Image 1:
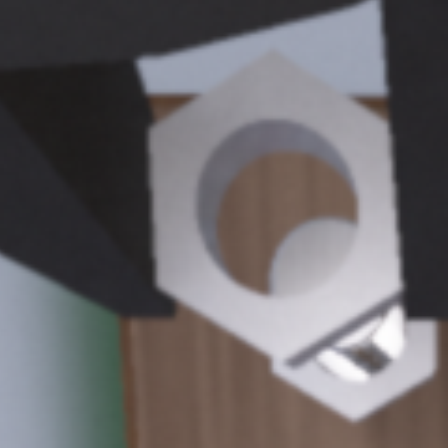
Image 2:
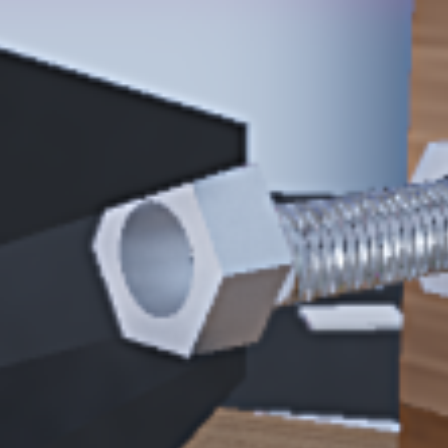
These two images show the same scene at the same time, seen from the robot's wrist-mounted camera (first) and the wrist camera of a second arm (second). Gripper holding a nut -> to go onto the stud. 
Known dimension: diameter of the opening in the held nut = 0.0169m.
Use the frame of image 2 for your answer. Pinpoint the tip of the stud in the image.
(263, 258)
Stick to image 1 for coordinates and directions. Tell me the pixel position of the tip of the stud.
(332, 284)
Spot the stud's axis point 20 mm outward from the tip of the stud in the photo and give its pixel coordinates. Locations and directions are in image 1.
(318, 260)
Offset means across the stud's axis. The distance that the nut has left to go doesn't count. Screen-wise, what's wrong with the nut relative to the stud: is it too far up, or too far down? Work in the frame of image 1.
It's too far up on the screen.
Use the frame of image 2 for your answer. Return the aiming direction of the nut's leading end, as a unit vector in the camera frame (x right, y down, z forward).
[0.79, -0.18, 0.58]
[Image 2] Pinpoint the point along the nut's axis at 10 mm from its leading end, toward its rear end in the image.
(174, 256)
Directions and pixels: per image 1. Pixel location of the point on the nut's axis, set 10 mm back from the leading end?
(281, 216)
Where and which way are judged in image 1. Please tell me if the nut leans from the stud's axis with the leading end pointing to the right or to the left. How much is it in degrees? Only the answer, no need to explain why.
0°
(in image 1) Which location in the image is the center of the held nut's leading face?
(291, 232)
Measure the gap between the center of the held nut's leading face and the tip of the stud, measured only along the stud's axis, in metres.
0.0113
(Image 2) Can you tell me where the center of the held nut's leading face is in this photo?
(226, 247)
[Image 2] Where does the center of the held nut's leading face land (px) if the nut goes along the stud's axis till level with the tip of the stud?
(282, 237)
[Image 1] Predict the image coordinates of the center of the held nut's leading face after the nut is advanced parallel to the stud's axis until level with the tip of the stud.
(300, 248)
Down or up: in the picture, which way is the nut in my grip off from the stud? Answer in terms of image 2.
up
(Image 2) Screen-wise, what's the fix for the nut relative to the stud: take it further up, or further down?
Take it further down on the screen.
